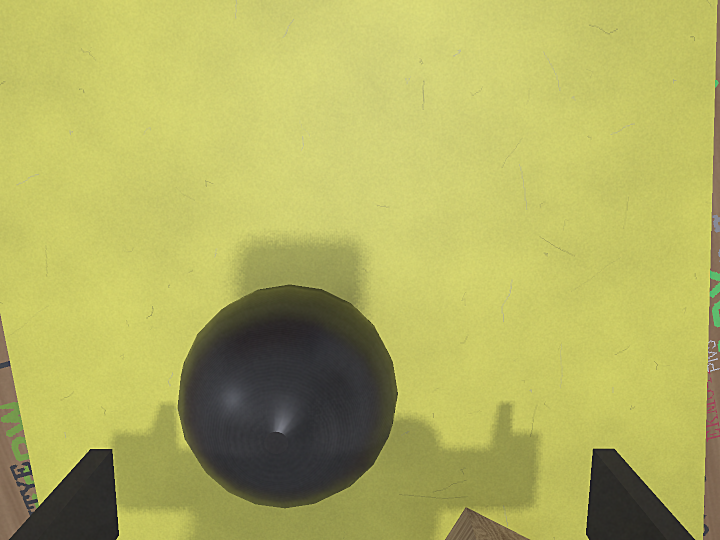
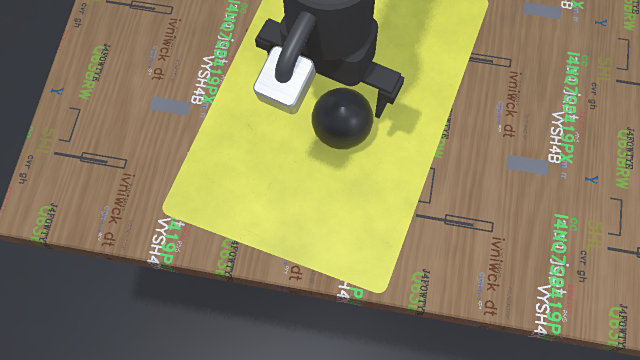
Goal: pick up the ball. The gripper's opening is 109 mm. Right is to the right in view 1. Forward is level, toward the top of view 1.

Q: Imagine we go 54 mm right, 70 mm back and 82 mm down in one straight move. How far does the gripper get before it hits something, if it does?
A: About 36 mm
